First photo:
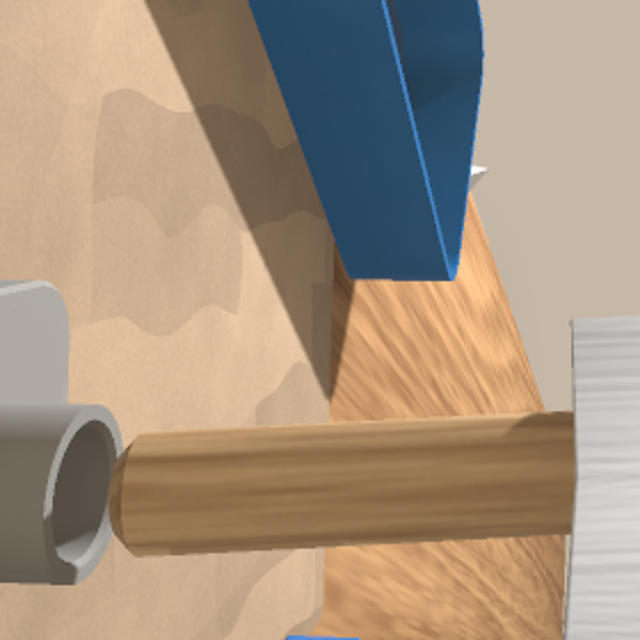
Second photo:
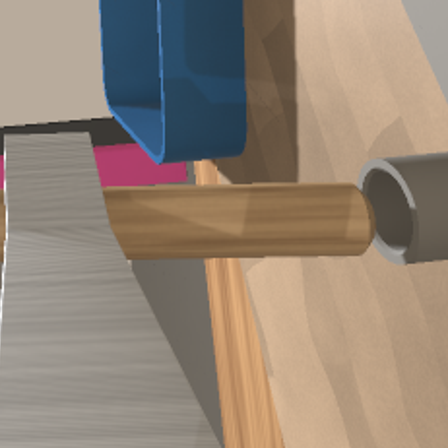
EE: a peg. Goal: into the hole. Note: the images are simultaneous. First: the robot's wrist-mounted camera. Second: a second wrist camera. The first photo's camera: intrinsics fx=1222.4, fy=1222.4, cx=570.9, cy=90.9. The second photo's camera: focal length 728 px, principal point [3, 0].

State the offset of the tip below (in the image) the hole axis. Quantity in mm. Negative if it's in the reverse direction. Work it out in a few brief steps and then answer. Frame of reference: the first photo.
Tip at [123, 494], hole at [86, 492]
Gap along the axis ≈ 3.4 mm
Pushed straight in, it lands at [82, 493]
Its miss has a component of 1.0 px down in the image
Scale that way ≈ 12.83 px/mm
Offset = 1.0 / 12.83 = 0.1 mm
So: +0.1
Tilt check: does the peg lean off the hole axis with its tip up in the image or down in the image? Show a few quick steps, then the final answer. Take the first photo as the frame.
Tip at [123, 494]
30 mm back along its center line: [487, 475]
If it were straight, that would be at [484, 505]
The difference has a component of 30.2 px up in the image
At about 12.87 px/mm, that's 30.2 / 12.87 = 2.3 mm
Its tail end leans asin(2.3 / 30) = 4° that way, so its tip points down in the image
So: Down
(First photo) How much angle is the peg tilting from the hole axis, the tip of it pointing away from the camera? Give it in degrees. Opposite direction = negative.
-4
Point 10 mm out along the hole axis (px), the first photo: [203, 496]
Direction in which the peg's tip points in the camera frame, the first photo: [-1.00, 0.04, -0.02]
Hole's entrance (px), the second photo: [385, 210]
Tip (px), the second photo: [363, 218]
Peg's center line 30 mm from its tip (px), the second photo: [146, 222]
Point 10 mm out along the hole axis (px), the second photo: [317, 217]
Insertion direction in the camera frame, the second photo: [0.99, -0.07, 0.08]
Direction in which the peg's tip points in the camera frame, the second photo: [1.00, -0.02, -0.02]
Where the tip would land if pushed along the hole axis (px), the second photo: [387, 215]
